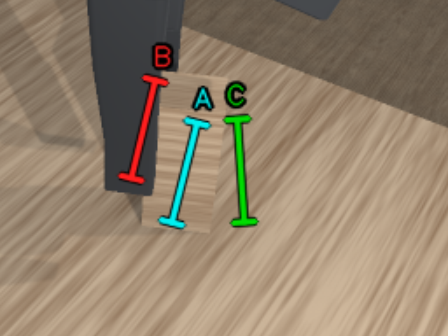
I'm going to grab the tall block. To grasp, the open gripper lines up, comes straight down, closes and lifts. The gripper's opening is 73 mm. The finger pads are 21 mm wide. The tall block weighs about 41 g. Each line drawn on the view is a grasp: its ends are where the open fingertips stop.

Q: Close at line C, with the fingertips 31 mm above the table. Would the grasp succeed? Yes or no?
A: No
